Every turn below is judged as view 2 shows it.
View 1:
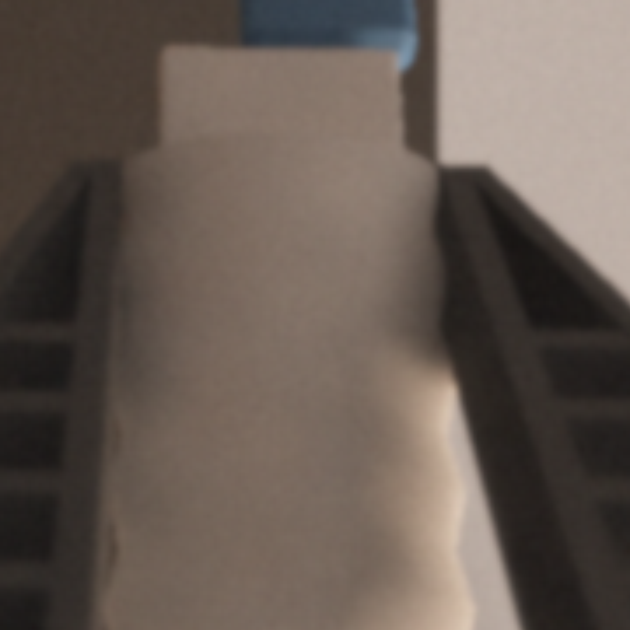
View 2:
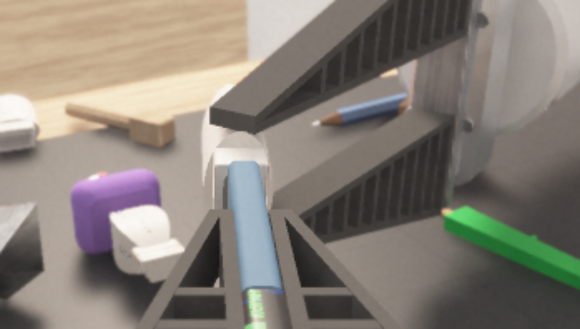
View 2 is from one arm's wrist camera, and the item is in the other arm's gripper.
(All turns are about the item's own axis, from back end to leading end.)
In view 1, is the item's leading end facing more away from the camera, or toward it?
Away

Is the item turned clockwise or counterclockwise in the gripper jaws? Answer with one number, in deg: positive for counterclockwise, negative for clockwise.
0
